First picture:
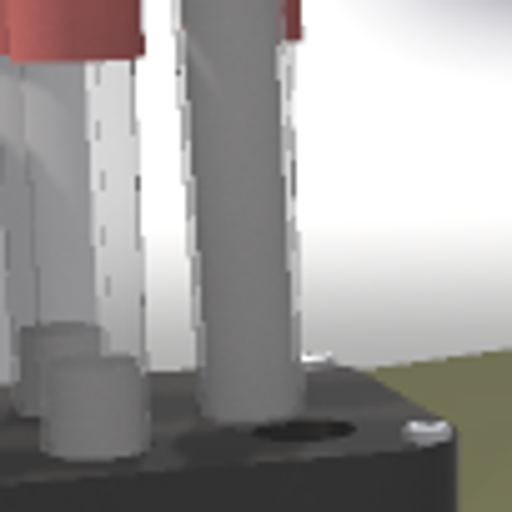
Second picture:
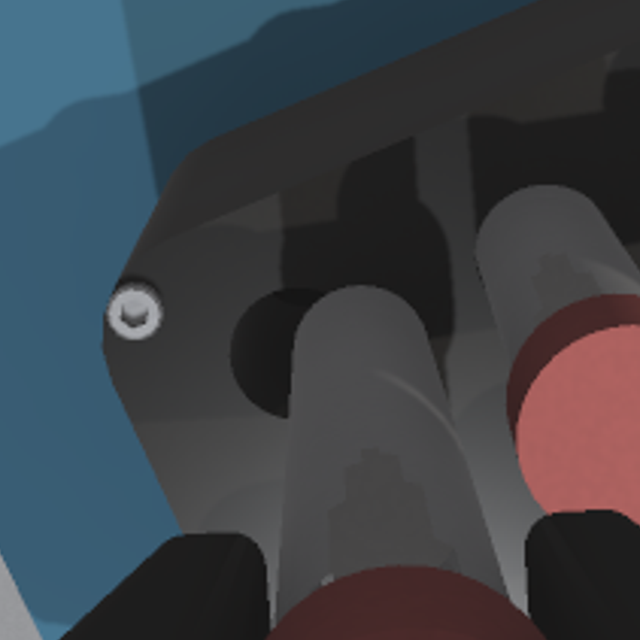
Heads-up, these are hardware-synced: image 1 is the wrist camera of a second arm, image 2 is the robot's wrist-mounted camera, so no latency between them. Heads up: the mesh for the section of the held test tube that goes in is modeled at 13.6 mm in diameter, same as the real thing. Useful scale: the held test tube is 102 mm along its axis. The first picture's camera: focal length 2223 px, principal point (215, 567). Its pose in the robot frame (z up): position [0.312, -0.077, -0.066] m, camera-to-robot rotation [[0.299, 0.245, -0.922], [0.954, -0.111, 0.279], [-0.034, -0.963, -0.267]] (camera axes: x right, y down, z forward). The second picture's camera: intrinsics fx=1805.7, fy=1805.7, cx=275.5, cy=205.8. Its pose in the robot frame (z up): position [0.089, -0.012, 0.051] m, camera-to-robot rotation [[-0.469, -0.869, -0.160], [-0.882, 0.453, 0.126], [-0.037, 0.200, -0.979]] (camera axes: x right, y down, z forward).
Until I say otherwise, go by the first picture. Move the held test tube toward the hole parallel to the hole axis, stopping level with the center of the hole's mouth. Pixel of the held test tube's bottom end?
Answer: (253, 431)
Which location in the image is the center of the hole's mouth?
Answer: (303, 430)
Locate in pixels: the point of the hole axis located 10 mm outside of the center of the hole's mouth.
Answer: (301, 353)
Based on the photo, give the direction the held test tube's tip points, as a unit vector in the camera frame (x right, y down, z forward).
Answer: [0.06, 0.94, 0.34]
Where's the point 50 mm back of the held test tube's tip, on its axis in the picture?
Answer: (229, 19)
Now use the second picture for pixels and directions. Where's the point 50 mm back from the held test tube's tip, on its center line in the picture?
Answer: (376, 485)
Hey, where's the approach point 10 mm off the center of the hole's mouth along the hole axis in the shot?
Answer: (295, 383)
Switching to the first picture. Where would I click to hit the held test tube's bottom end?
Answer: (252, 414)
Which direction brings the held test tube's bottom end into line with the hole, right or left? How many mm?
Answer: right, 6.5 mm
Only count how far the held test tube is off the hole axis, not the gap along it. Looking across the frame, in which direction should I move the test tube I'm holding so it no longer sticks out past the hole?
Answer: To the right.
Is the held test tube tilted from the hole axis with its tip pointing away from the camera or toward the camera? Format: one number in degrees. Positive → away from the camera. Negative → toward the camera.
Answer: +5
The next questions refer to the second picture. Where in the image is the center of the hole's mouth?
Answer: (298, 354)
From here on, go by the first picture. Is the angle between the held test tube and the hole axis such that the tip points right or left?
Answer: right
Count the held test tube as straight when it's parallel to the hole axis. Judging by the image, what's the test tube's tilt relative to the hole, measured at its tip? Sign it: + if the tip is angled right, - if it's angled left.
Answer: 2°
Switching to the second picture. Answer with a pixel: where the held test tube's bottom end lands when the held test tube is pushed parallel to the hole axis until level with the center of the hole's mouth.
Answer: (360, 344)
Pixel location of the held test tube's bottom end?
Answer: (360, 350)
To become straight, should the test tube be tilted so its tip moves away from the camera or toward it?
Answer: It should be tilted so its tip moves toward the camera.
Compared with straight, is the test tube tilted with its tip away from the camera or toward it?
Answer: It's tilted with its tip away from the camera.
